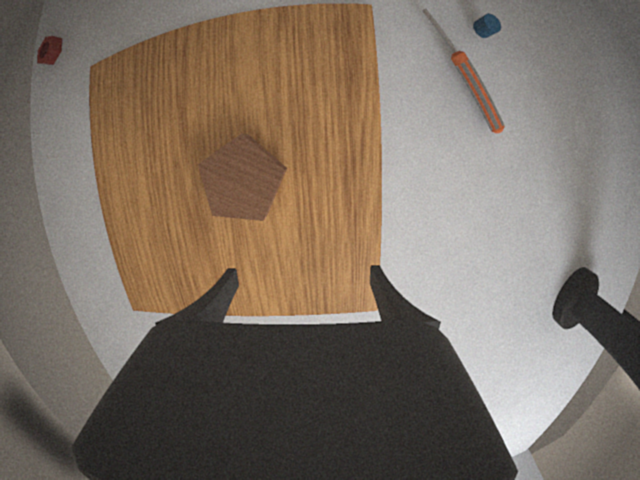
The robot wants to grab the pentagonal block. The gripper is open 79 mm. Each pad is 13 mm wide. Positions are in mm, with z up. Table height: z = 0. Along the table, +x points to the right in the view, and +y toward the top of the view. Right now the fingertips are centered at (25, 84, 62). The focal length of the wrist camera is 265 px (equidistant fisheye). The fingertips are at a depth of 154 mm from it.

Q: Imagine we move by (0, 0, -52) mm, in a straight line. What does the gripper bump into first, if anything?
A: Nothing

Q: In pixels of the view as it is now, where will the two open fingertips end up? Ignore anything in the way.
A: (255, 245) and (357, 242)
